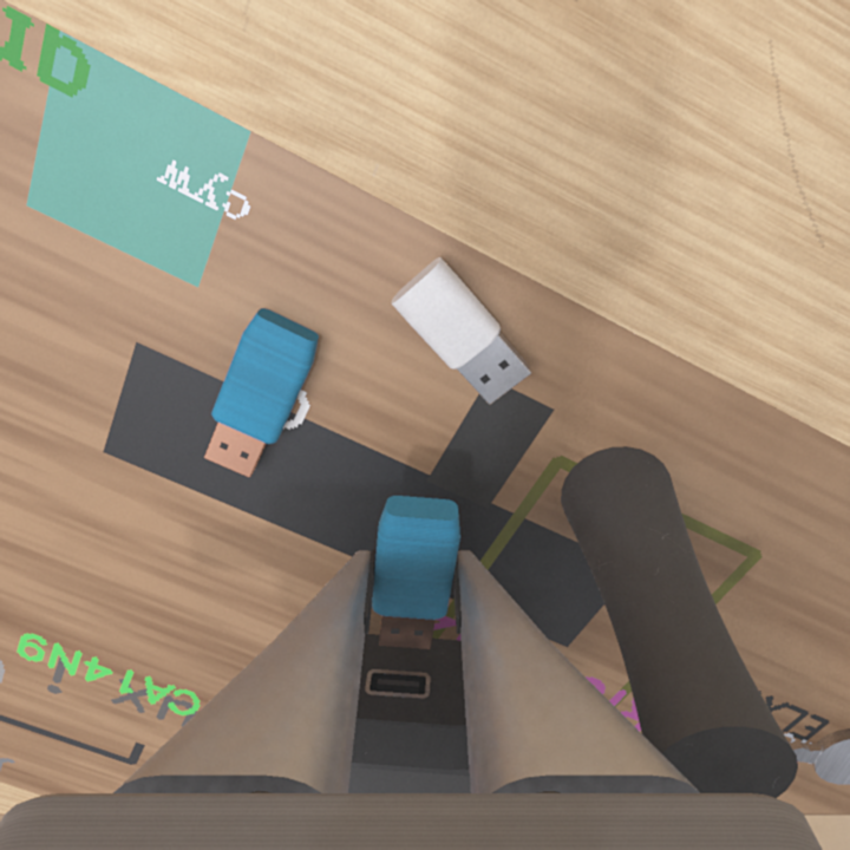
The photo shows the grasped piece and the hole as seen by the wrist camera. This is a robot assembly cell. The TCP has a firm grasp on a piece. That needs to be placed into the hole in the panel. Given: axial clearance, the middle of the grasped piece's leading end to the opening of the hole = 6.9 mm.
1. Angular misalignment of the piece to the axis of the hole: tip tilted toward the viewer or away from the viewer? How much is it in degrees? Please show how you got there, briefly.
Tip at [405, 639]
30 mm back along its center line: [417, 547]
If it were straight, that would be at [409, 536]
The difference has a component of 9.8 px toward the viewer
At about 2.99 px/mm, that's 9.8 / 2.99 = 3.3 mm
Its rear end leans asin(3.3 / 30) = 6° that way, so its tip points away from the viewer
Final answer: 6 deg away

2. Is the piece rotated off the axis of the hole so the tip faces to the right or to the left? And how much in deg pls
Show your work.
Tip at [405, 639]
30 mm back along its center line: [417, 547]
If it were straight, that would be at [409, 536]
The difference has a component of 8.1 px to the right
At about 4.77 px/mm, that's 8.1 / 4.77 = 1.7 mm
Its rear end leans asin(1.7 / 30) = 3° that way, so its tip points to the left
Final answer: 3 deg left

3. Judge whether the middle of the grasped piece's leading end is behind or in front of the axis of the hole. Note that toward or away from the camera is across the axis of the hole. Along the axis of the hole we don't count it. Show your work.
Tip at [405, 639], hole at [398, 683]
Gap along the axis ≈ 6.9 mm
Pushed straight in, it lands at [404, 661]
Its miss has a component of 22.6 px away from the viewer
Scale that way ≈ 3.45 px/mm
Offset = 22.6 / 3.45 = 6.6 mm
Final answer: behind

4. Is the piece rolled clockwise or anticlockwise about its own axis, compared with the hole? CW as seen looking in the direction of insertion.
anticlockwise
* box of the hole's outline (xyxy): [368, 672, 426, 695]
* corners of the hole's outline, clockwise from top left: [371, 672], [426, 676], [425, 695], [368, 691]
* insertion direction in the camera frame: [-0.04, 0.88, 0.46]
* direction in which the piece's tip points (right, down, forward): [-0.10, 0.82, 0.56]
